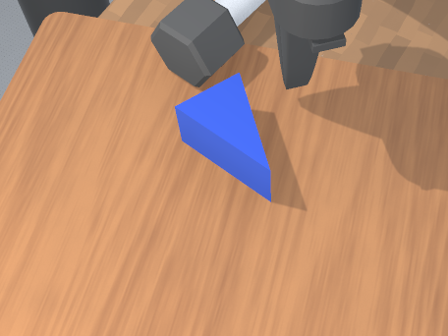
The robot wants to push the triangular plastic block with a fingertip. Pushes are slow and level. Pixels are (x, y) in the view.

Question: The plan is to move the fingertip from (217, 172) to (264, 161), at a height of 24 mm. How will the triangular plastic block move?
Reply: It slides, and turns counterclockwise by about 30° (seen from above).
